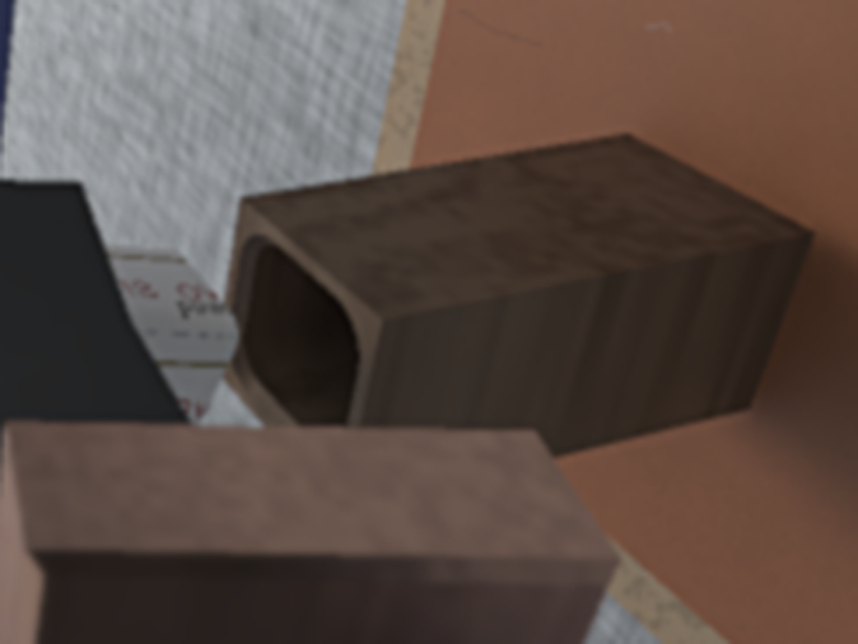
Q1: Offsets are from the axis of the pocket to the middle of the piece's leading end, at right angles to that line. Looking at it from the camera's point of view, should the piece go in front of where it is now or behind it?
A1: front

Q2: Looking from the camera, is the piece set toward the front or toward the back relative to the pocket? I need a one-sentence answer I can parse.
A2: It is set toward the back.

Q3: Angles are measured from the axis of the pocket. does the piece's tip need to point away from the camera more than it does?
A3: no

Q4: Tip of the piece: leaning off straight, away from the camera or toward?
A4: Away

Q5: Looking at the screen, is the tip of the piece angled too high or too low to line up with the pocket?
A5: Too low

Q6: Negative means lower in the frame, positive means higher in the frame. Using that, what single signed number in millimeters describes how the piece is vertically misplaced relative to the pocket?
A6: +3 mm

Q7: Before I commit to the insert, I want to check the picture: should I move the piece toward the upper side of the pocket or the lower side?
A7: Move it toward the lower side in the picture.

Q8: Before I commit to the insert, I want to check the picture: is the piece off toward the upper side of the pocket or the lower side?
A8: It's off toward the upper side in the picture.
